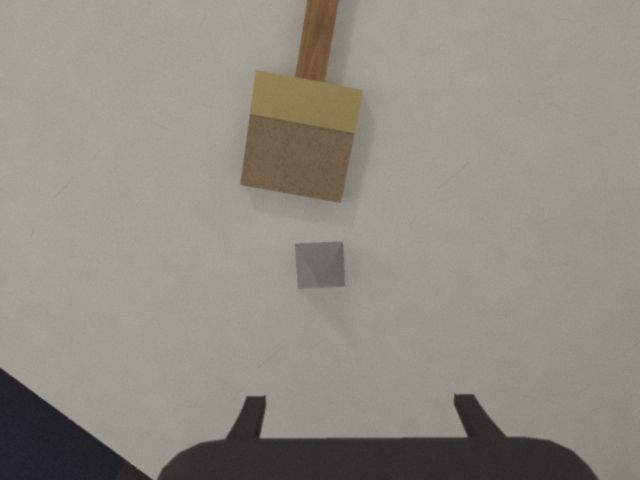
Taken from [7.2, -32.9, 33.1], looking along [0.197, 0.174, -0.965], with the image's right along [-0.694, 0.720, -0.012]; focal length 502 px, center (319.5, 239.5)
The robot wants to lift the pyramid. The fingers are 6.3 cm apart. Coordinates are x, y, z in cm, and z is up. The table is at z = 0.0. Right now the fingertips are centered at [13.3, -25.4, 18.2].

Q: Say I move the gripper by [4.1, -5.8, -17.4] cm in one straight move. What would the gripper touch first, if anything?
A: Nothing

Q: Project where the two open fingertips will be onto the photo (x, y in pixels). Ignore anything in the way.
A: [190, 237] and [284, 235]

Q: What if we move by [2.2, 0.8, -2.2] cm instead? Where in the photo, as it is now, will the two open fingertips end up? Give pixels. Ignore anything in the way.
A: [250, 416] and [412, 415]

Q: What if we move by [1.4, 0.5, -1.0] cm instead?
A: [253, 418] and [427, 416]

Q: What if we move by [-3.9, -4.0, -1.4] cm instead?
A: [260, 230] and [448, 227]

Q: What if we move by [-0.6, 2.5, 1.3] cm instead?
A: [331, 459] and [530, 458]
